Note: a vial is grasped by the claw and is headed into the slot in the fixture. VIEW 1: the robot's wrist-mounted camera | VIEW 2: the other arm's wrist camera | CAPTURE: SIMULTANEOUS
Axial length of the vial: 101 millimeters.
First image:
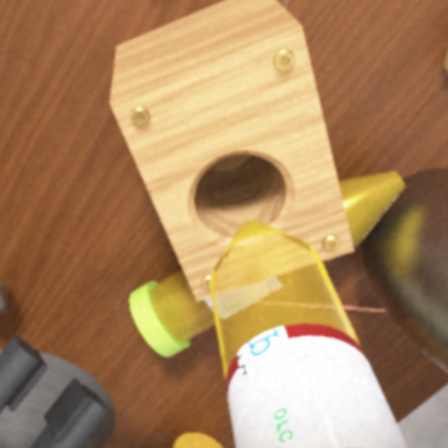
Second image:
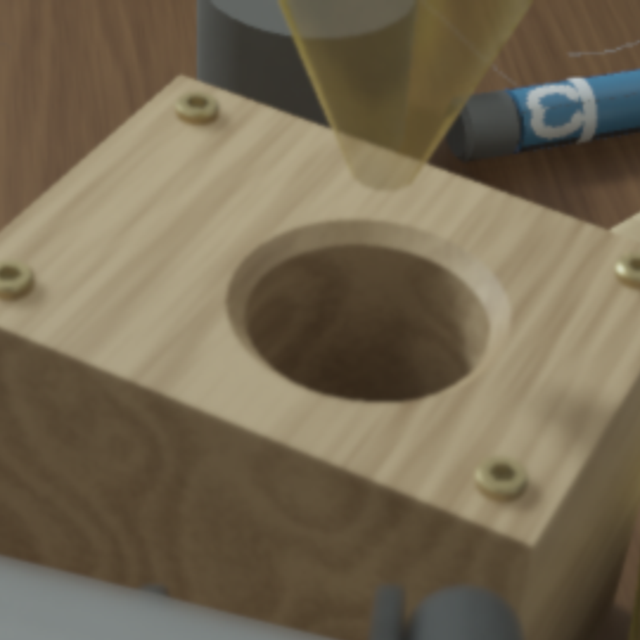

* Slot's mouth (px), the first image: (241, 200)
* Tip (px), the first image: (251, 231)
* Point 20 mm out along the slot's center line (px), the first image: (253, 240)
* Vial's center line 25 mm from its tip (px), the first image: (269, 292)
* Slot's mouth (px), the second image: (369, 306)
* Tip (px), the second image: (383, 171)
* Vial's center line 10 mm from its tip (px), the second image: (392, 75)
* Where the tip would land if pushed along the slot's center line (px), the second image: (371, 305)
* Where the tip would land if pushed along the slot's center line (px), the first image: (241, 200)
